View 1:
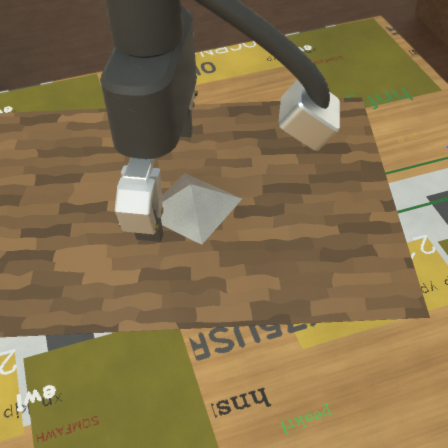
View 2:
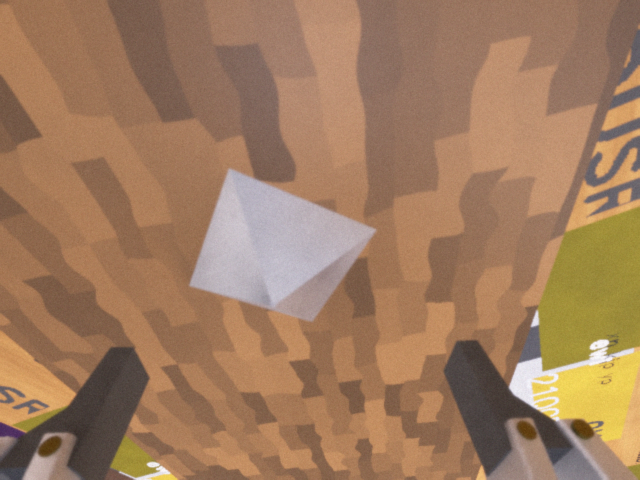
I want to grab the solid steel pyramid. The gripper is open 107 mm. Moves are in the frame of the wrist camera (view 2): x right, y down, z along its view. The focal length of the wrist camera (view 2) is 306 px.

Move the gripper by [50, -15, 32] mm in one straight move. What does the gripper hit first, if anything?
The solid steel pyramid
